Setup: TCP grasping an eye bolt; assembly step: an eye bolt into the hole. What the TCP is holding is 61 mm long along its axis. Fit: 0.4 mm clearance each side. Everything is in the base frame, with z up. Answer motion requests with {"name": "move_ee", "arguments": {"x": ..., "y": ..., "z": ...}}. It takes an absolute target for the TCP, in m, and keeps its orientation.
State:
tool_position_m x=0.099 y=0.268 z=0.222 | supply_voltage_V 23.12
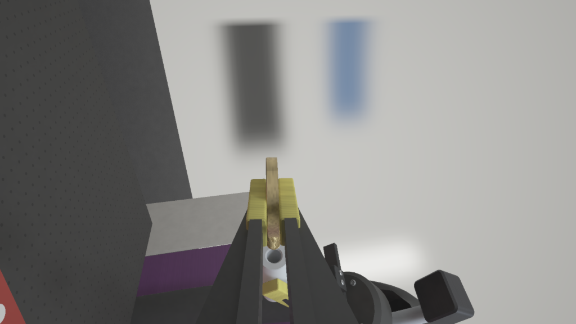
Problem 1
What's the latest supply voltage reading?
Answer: 23.12 V
